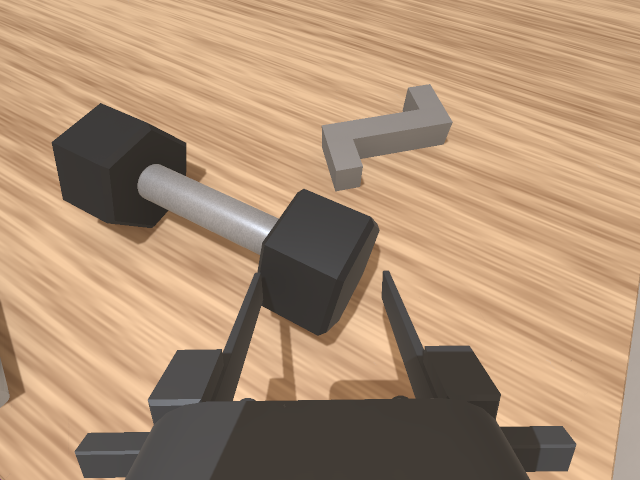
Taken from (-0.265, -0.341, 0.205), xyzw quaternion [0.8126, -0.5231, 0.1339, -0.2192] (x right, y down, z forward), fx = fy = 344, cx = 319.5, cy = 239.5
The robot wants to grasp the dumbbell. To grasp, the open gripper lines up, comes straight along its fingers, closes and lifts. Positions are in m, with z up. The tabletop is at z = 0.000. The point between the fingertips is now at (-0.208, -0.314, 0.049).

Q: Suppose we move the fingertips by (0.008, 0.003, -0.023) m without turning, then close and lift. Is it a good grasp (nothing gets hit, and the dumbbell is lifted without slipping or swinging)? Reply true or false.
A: false

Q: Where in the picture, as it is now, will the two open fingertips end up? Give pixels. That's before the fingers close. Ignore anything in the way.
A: (271, 286) and (375, 284)

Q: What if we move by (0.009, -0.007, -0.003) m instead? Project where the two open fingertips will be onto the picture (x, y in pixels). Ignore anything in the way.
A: (285, 277) and (401, 275)

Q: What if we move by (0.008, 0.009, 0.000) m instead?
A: (255, 265) and (370, 263)

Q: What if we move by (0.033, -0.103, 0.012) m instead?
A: (501, 302) and (635, 300)
